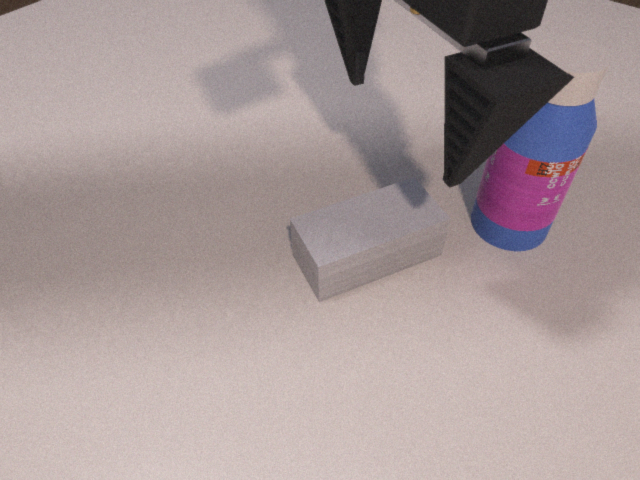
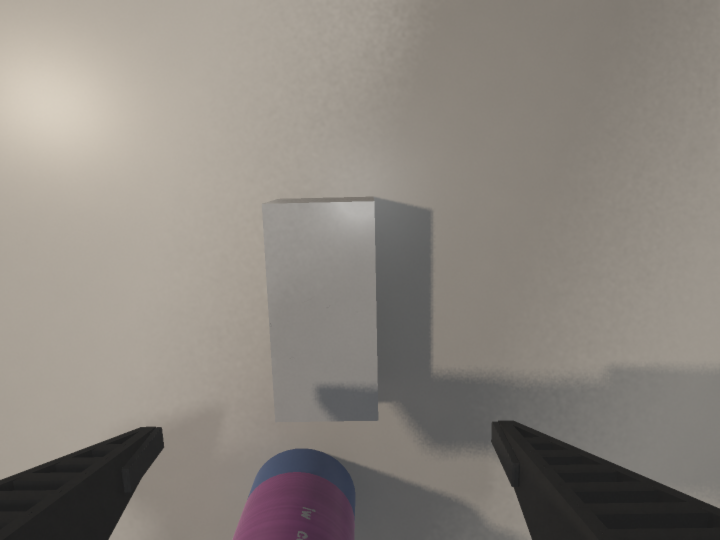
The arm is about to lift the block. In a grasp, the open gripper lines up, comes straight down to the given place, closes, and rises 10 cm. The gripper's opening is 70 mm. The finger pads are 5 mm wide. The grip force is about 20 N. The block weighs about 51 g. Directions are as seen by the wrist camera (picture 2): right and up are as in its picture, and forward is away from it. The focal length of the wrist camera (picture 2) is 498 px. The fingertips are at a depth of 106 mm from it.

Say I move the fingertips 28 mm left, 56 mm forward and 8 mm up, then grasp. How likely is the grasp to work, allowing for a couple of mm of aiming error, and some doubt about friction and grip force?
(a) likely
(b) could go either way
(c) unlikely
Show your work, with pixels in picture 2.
Open fingertips: (147, 356) and (360, 352)
Their height above the table: 14 mm
Way in: a finger hits the block at (363, 358).
Answer: c
